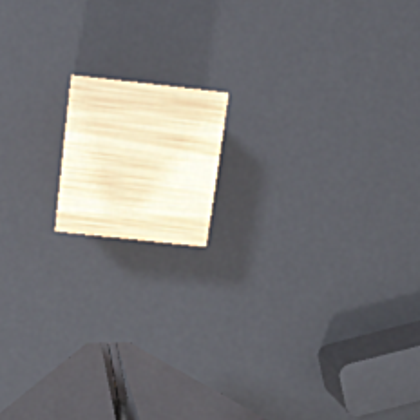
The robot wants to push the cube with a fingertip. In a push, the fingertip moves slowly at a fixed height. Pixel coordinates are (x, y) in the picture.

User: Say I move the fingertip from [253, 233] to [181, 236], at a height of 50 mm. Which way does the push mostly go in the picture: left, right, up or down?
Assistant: left

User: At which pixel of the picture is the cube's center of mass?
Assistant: [131, 158]

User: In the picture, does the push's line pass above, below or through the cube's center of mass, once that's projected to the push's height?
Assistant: Below it

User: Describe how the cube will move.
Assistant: It slides, and turns clockwise by about 15° (seen from above).
